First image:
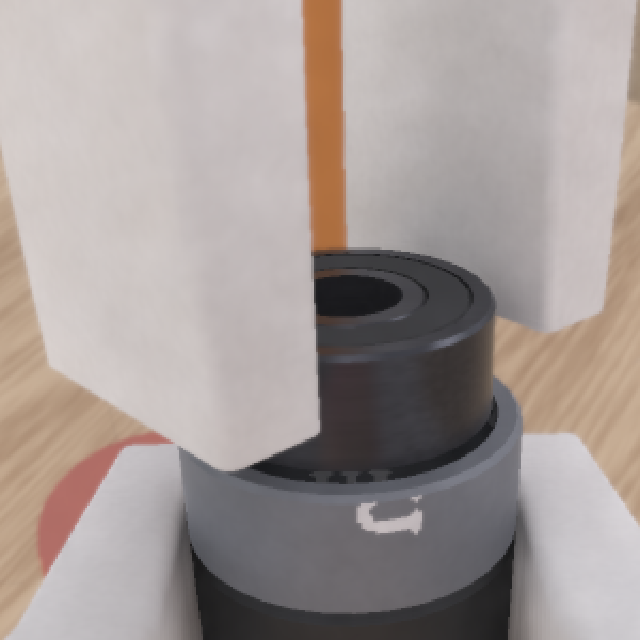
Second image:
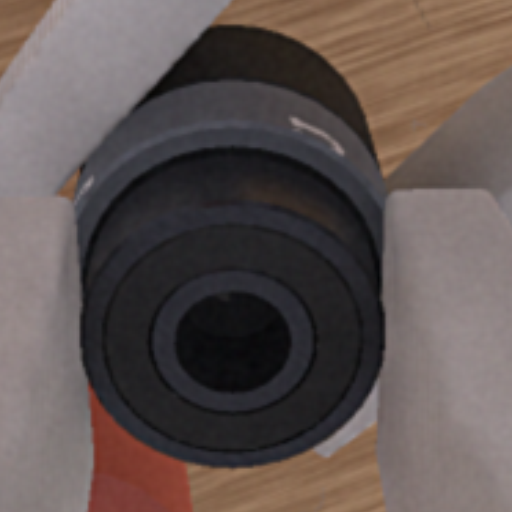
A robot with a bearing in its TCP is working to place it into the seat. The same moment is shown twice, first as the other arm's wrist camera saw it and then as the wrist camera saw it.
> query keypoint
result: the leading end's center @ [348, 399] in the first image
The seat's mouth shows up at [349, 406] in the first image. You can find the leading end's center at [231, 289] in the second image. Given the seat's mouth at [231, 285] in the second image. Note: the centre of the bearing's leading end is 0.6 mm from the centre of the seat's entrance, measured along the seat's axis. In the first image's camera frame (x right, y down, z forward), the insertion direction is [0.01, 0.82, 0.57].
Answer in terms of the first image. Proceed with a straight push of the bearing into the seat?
Yes. It's lined up and straight, so slide it straight in.
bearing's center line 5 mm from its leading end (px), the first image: [346, 330]
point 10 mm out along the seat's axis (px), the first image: [345, 267]
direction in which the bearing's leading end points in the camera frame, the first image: [0.01, 0.82, 0.57]
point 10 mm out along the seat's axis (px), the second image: [233, 358]
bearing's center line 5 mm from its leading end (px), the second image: [232, 324]
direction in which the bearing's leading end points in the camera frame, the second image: [-0.03, -0.47, 0.88]
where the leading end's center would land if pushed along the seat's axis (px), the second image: [231, 285]
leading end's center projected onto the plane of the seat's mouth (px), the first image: [348, 406]
